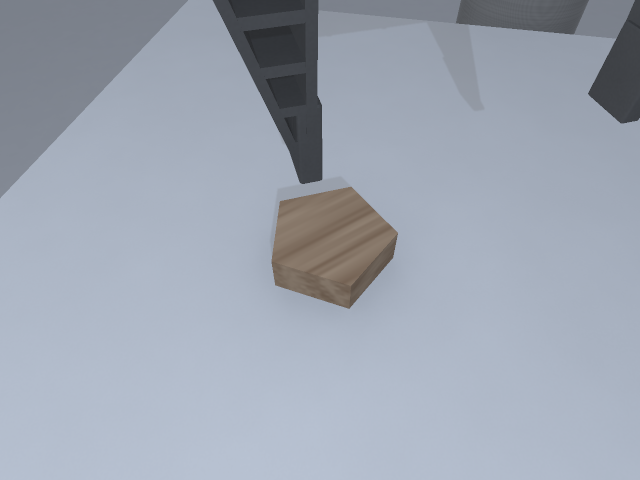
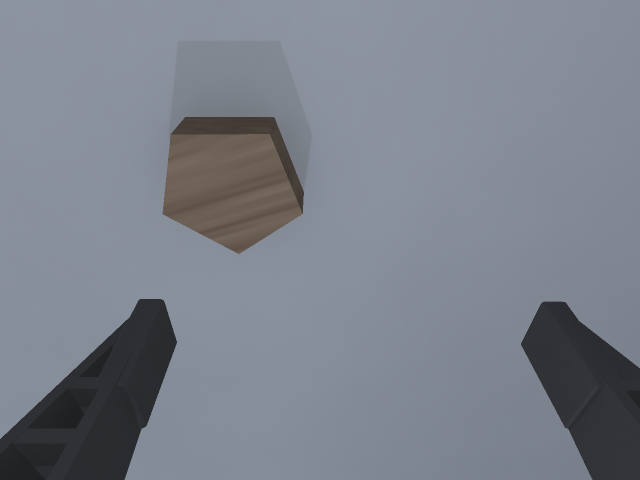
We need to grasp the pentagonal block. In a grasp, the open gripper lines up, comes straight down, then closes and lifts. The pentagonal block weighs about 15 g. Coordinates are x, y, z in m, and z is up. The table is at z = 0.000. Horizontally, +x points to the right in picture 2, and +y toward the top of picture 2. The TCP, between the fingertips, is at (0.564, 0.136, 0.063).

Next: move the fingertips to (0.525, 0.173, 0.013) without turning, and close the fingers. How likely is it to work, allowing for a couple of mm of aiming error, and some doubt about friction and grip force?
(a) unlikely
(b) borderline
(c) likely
b

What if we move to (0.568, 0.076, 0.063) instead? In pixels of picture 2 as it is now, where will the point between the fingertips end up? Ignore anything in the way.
(355, 437)

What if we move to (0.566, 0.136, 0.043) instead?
(355, 272)

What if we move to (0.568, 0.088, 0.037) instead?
(353, 355)

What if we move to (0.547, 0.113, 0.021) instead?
(298, 279)
